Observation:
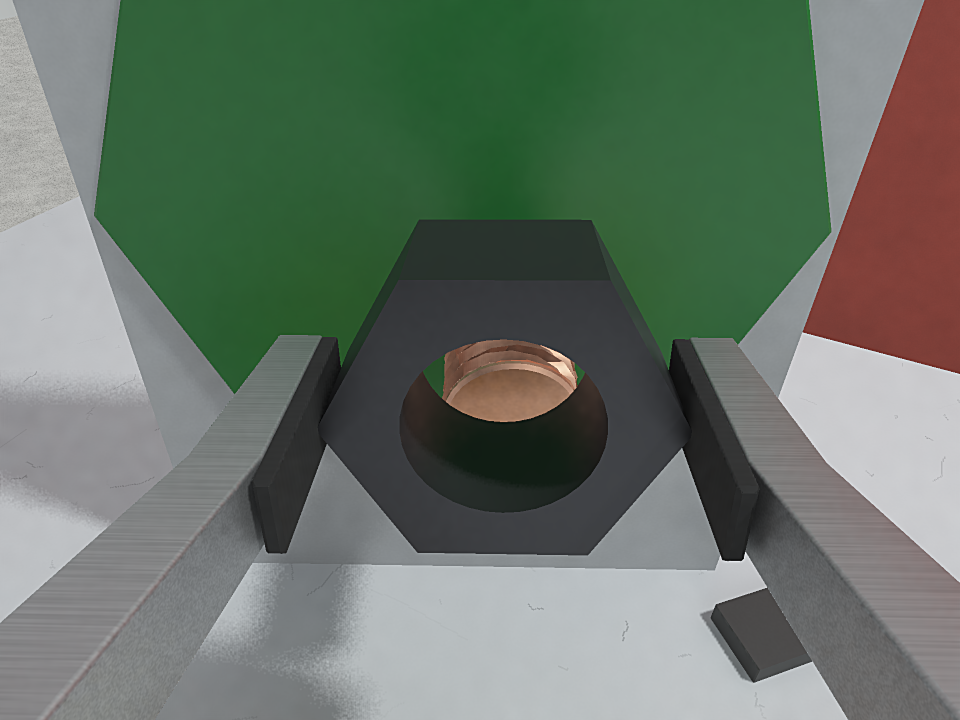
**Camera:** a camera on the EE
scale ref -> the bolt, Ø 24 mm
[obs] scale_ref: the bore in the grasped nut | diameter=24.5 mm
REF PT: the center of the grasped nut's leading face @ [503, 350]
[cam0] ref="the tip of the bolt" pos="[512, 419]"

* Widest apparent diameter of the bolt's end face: 129 px
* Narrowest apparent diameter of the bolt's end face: 95 px
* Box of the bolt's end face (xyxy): [447, 369, 576, 464]
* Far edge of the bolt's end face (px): [513, 464]
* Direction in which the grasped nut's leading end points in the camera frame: [0.03, -0.48, 0.87]
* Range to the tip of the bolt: 12.2 cm
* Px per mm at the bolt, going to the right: 6.0
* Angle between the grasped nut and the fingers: 0°
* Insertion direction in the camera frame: [0.00, -0.62, 0.79]
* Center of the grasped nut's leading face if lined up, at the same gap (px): [513, 452]
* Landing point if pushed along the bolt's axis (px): [502, 319]
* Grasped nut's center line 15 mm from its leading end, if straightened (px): [506, 422]

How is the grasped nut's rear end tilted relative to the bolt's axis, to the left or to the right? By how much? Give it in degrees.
1° left

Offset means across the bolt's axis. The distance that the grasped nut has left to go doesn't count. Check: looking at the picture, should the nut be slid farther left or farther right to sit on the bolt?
Farther right

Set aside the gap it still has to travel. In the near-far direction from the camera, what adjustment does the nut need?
Move it farther from the camera.

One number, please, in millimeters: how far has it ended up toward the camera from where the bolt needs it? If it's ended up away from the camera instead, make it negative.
+20.6 mm

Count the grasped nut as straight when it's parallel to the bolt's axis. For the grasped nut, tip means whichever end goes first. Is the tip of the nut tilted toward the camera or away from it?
away
